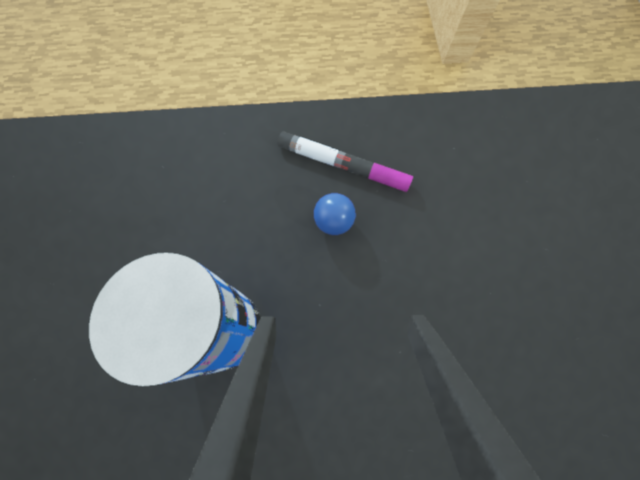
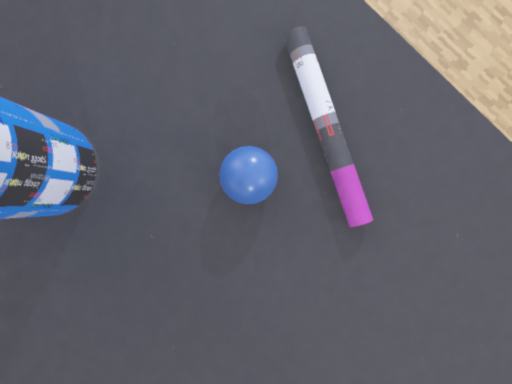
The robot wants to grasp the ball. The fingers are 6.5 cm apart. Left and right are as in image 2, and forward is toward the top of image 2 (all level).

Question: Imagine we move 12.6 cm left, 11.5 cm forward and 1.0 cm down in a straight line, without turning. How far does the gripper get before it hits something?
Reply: About 2.7 cm
